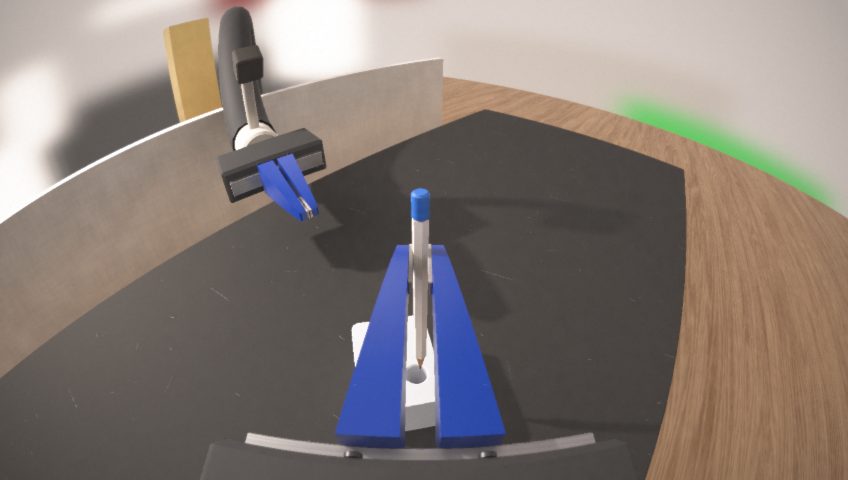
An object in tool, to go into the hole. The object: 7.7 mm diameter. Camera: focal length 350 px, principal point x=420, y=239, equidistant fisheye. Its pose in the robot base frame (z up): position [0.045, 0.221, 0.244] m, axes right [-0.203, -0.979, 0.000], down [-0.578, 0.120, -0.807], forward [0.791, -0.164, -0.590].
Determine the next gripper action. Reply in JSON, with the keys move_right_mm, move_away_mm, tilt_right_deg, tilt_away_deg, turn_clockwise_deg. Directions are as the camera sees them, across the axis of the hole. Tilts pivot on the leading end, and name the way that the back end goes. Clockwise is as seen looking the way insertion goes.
{"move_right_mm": -2.4, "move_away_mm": -0.1, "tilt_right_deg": 0, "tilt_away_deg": 0, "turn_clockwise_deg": 0}
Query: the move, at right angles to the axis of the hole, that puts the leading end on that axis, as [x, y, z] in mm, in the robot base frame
[0.3, 2.4, 0.0]
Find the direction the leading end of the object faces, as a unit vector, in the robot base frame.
[0.00, 0.00, -1.00]
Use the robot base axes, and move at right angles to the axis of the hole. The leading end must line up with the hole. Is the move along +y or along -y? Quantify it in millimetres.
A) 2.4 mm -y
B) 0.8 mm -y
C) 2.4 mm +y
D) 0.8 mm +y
C
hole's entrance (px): x=416, y=373
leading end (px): x=420, y=368
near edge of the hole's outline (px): x=416, y=383
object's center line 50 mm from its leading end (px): x=420, y=319
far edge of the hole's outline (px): x=416, y=364
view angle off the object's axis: 33 deg
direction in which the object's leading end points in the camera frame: [0.00, 0.81, 0.59]
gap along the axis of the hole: 6.5 mm
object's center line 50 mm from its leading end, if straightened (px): x=420, y=319
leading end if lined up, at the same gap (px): x=416, y=368
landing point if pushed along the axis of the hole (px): x=420, y=373
